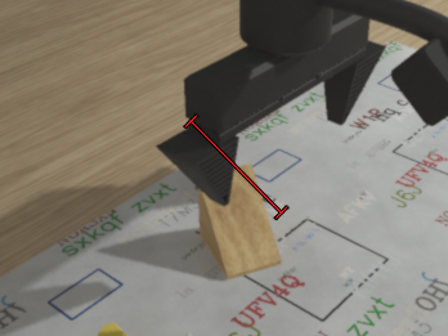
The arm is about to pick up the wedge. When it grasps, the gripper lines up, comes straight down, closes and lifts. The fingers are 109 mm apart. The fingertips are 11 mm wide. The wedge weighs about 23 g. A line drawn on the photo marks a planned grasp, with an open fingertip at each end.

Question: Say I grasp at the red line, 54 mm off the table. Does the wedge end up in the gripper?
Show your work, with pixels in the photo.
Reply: Open fingertips: (190, 121) and (281, 212)
Way in: clear.
Between the pads: nothing. They close 10 mm short of it.
Answer: No
